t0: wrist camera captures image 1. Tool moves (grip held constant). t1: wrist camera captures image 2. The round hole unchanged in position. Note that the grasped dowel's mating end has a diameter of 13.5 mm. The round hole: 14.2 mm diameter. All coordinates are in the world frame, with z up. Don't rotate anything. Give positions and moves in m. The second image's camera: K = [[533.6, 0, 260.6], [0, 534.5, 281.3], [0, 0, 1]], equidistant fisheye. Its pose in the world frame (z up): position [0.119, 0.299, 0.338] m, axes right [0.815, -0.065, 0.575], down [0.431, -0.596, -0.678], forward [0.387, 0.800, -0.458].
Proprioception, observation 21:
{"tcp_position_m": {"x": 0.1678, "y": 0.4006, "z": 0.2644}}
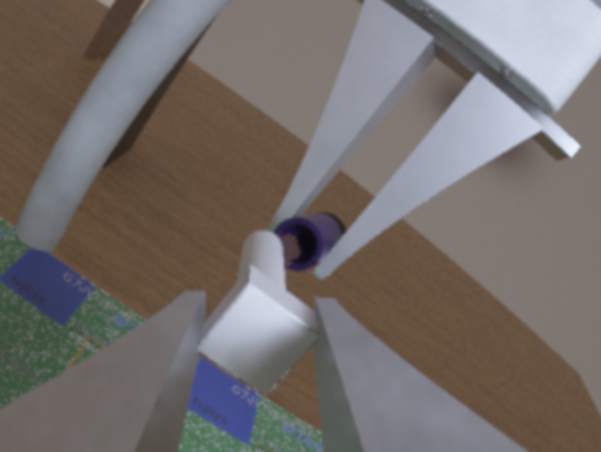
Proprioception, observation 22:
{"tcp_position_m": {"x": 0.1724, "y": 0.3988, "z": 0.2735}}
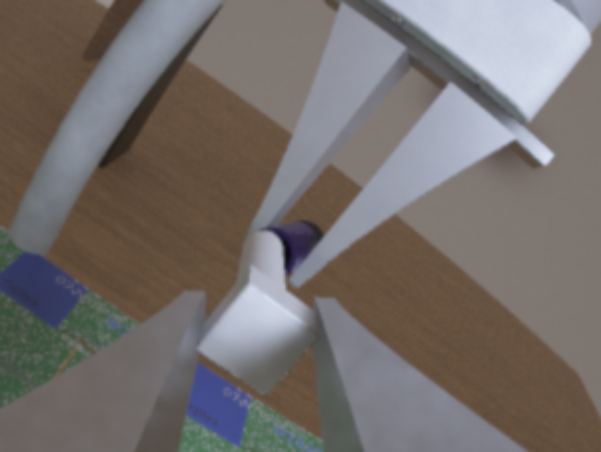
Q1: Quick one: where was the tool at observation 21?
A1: {"x": 0.1678, "y": 0.4006, "z": 0.2644}
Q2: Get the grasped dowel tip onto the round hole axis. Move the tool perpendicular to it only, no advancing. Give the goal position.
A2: {"x": 0.1737, "y": 0.3976, "z": 0.2714}
